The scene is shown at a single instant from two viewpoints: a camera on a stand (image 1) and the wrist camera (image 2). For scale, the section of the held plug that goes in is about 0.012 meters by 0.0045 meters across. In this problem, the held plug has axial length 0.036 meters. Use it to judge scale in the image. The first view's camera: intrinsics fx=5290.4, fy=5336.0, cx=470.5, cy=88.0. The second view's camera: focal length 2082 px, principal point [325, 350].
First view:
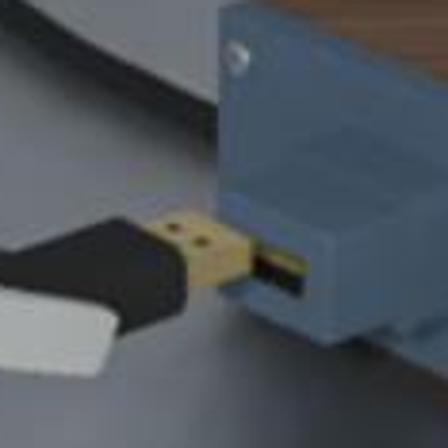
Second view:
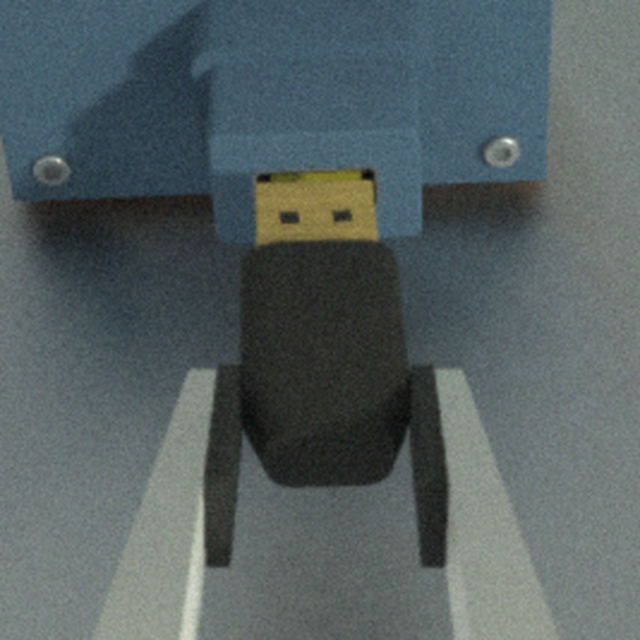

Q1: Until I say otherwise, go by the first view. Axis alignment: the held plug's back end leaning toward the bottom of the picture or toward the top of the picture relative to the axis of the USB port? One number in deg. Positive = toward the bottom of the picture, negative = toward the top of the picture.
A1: 0
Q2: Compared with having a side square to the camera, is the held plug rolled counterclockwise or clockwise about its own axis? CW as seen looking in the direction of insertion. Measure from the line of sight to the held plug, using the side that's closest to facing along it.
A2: Clockwise
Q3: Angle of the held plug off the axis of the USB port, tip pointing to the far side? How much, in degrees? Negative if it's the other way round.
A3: 2
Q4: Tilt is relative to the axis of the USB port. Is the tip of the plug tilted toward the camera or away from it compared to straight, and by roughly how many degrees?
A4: Away from the camera, 2°
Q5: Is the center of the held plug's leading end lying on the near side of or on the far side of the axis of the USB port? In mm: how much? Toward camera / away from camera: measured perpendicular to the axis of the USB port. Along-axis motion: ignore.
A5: Near side, 3.0 mm
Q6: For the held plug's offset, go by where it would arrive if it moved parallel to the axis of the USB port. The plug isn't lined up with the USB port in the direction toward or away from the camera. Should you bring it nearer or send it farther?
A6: Farther
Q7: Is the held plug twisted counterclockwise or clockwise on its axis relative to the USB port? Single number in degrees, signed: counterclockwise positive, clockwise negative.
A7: -2
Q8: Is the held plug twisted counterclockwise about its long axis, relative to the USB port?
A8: No
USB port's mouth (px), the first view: [271, 266]
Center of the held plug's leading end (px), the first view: [220, 239]
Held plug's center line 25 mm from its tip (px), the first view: [69, 293]
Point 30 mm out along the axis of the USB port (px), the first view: [87, 331]
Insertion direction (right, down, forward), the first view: [0.73, -0.24, 0.63]
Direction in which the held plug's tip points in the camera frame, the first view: [0.71, -0.24, 0.66]
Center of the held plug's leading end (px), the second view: [313, 197]
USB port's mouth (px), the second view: [316, 189]
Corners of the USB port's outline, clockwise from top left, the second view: [255, 173], [375, 168], [376, 205], [258, 210]
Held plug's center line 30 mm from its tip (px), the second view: [326, 407]
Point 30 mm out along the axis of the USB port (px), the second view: [318, 391]
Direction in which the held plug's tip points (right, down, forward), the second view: [-0.04, -0.70, 0.72]
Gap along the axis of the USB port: 8.3 mm
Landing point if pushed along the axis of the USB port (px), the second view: [313, 145]
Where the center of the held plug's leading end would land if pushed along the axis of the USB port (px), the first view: [270, 222]
